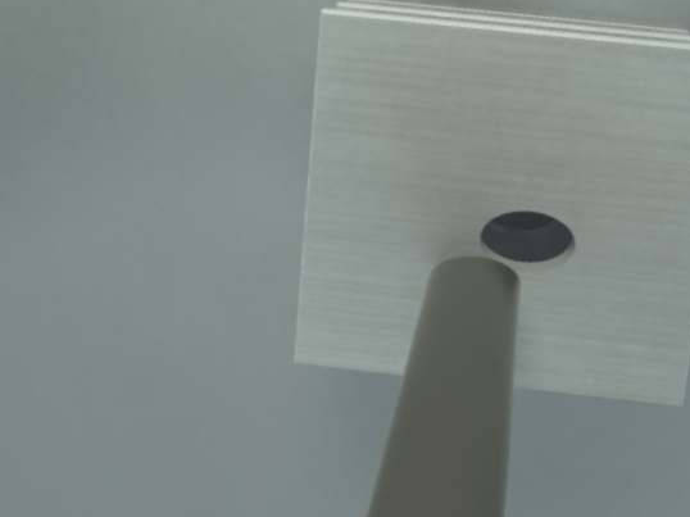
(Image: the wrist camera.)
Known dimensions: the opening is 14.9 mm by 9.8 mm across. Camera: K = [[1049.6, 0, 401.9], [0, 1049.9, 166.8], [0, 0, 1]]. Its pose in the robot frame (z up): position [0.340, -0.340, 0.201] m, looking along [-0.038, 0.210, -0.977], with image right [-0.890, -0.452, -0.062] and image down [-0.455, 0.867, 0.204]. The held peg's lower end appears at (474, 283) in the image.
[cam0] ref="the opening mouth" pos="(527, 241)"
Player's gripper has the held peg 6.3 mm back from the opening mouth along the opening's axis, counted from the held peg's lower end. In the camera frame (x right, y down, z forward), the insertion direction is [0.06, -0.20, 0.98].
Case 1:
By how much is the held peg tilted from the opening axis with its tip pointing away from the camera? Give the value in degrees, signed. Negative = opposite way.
-8
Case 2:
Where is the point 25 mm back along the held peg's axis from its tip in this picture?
(459, 370)
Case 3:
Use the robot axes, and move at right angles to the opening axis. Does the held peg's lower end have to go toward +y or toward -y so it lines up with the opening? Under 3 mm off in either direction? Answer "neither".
-y
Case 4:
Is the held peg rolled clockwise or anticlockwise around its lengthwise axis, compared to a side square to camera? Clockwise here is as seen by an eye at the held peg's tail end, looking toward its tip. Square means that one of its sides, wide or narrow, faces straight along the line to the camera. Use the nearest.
anticlockwise
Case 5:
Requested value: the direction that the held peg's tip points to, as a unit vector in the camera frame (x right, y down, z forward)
[0.14, -0.35, 0.93]
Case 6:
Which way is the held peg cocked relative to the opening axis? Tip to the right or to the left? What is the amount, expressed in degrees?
5 degrees right
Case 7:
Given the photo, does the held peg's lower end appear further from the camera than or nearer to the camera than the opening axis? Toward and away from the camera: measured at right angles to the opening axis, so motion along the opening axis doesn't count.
further
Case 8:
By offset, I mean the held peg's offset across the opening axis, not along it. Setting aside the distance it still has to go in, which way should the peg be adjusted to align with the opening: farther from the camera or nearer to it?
Nearer
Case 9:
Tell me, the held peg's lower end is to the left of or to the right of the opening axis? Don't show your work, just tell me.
left
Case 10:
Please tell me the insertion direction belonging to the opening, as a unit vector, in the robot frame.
[0.00, 0.00, -1.00]
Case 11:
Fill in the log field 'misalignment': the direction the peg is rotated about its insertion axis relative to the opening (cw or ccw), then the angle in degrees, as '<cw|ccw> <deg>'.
ccw 5
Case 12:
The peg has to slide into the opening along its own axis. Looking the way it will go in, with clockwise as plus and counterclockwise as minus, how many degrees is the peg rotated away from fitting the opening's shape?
-5°
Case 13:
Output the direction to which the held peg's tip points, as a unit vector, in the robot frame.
[0.00, -0.17, -0.99]
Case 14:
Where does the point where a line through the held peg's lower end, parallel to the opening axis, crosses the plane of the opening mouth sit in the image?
(473, 271)
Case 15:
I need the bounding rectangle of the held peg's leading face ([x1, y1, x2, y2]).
[428, 256, 520, 310]
